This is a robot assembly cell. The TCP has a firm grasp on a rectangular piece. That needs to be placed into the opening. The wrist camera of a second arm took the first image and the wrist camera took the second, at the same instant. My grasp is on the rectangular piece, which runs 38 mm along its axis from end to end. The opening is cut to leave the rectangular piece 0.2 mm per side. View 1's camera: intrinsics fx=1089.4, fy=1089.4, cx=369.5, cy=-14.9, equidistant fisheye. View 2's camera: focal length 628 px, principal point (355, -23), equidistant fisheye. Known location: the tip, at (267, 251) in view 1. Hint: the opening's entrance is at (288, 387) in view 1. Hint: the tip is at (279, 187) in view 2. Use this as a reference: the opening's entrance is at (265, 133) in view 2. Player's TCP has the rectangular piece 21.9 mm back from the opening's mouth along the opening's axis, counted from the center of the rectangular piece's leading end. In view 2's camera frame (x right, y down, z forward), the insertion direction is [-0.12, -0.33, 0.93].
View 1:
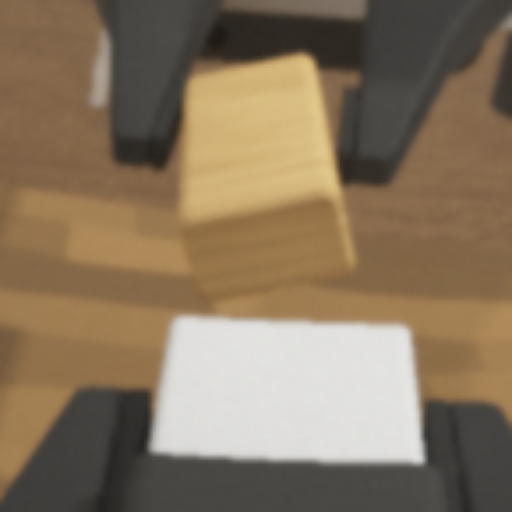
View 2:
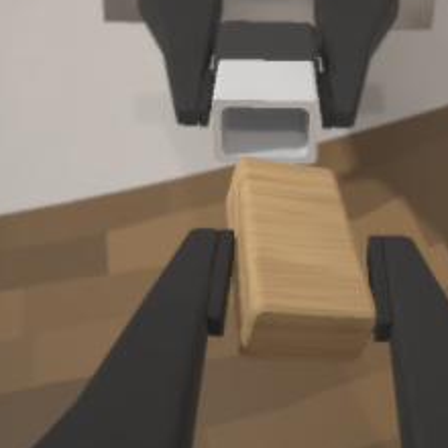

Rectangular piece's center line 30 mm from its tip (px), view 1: (257, 128)
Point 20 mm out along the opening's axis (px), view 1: (292, 273)
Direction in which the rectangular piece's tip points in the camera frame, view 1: [0.13, 0.37, -0.92]
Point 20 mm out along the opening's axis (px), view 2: (264, 188)
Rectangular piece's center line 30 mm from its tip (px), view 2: (301, 302)
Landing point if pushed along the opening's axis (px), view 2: (278, 126)
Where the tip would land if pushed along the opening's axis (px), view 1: (259, 373)
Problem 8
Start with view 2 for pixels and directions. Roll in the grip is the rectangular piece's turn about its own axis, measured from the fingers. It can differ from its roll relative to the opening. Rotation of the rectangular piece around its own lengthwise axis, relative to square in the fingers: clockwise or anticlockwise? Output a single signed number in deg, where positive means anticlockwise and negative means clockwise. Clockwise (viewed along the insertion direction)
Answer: -14
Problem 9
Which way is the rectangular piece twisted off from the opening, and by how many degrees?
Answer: Clockwise, 14°
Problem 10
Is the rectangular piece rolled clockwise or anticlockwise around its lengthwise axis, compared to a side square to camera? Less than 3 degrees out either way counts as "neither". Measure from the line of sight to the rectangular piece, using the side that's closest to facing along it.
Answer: Clockwise
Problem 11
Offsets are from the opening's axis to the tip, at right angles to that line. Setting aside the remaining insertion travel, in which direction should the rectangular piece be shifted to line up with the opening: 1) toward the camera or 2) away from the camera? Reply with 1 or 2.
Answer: 2
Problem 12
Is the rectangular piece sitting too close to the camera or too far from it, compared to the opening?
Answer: Too close
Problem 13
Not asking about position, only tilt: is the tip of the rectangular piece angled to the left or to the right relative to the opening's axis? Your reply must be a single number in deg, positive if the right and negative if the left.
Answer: -5
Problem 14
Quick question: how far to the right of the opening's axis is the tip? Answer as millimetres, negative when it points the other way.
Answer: 3
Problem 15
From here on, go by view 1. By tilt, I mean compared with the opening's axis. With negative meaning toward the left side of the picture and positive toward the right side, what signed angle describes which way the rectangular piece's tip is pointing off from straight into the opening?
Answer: +5°
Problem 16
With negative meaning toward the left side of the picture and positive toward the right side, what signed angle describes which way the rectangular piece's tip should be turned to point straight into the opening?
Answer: -5°
